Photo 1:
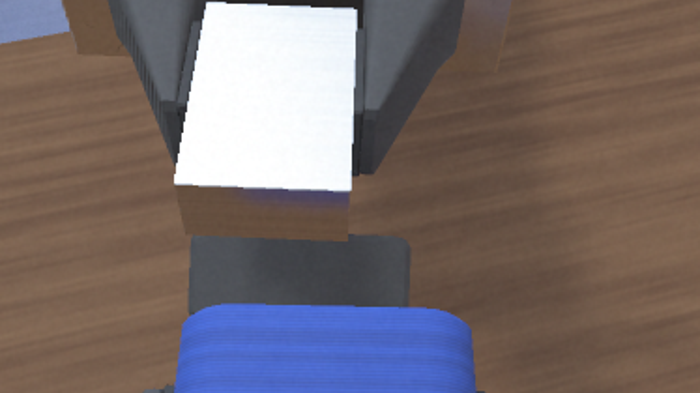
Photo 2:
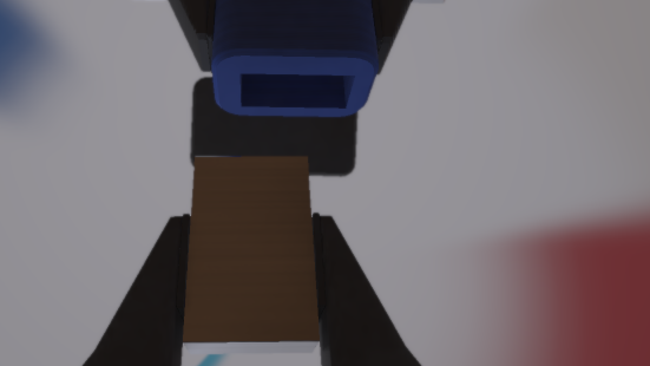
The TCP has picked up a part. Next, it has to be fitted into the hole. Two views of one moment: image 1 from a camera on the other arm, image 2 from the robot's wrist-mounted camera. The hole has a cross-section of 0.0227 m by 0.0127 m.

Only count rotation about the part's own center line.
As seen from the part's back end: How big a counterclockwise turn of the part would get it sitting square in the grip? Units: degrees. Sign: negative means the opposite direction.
0
